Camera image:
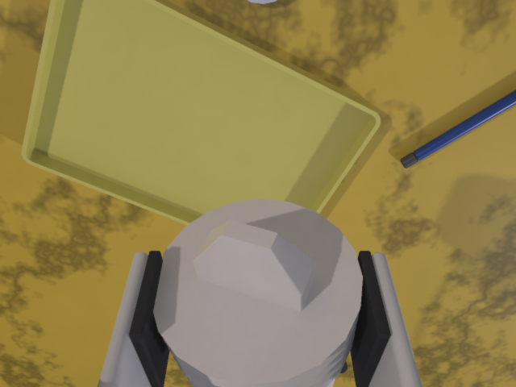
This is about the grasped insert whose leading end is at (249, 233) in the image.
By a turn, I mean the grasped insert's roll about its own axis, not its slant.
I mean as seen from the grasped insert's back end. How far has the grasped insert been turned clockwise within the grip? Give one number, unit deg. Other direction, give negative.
-22.2
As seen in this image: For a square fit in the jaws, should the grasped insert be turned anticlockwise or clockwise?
anticlockwise
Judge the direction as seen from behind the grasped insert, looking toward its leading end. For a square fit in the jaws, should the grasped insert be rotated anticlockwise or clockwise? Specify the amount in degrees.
22.2° clockwise
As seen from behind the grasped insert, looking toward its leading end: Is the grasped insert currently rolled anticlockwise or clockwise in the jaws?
anticlockwise
